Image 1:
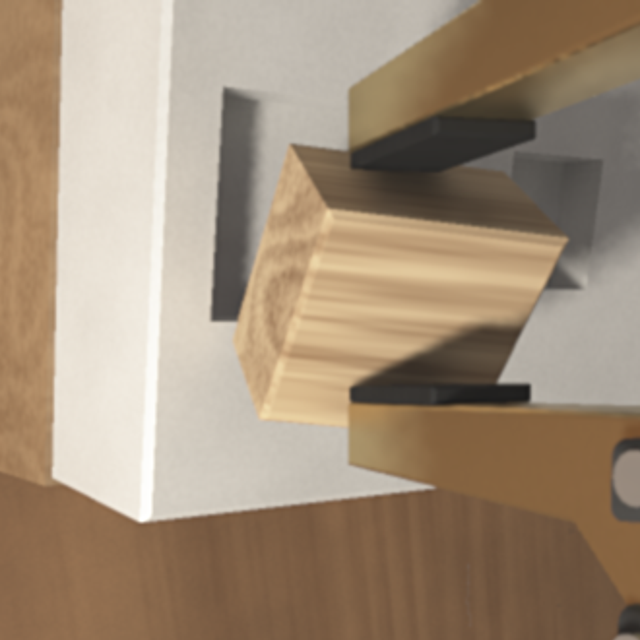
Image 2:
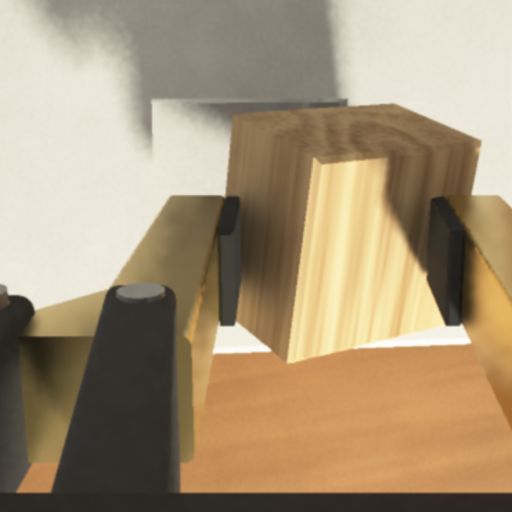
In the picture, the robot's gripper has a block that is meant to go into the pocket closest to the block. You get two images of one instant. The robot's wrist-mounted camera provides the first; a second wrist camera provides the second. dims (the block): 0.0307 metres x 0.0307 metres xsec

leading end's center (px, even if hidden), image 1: x=359, y=257
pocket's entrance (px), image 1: x=306, y=211
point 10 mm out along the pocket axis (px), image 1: x=350, y=210
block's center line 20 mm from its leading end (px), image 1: x=402, y=330
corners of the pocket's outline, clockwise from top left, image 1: x=222, y=86, x=398, y=106, x=378, y=319, x=210, y=321
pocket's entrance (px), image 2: x=252, y=197
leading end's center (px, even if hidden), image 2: x=303, y=200
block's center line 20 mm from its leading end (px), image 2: x=382, y=247
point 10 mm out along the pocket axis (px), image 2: x=259, y=198
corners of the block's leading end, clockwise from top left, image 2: x=234, y=117, x=386, y=106, x=361, y=269, x=216, y=296
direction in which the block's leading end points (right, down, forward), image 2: [-0.56, -0.37, 0.74]
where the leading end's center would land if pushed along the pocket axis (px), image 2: x=291, y=199
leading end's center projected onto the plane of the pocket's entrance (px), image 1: x=301, y=255

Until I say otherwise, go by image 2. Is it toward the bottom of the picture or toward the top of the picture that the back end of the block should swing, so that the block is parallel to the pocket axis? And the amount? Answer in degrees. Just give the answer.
up, 19°

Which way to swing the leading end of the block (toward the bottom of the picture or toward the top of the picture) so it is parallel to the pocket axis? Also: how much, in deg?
down, 19°

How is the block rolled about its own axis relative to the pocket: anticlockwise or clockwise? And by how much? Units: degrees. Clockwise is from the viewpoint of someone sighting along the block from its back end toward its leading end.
0°

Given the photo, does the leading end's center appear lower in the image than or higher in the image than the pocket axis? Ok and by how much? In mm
lower, 0.3 mm

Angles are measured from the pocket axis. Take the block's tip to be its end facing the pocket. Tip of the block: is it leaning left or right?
Left.

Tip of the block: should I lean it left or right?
Right.

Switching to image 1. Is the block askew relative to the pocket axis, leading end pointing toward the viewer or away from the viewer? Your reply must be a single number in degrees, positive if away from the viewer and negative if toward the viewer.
23

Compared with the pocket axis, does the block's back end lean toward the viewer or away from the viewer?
toward

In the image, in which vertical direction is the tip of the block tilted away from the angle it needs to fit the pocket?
Up

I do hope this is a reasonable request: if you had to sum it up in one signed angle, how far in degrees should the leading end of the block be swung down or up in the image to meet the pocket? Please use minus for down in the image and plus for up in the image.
-26°
